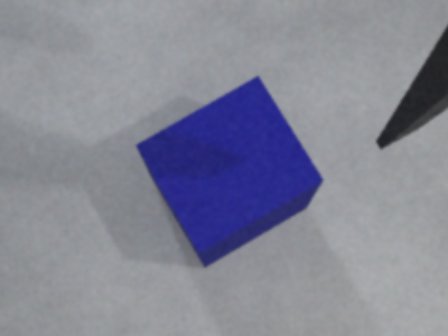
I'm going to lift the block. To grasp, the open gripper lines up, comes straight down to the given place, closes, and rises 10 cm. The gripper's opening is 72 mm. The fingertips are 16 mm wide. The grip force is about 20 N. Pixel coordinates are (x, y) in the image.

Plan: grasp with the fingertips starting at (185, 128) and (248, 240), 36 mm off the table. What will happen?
It's held firmly, and lifts cleanly.
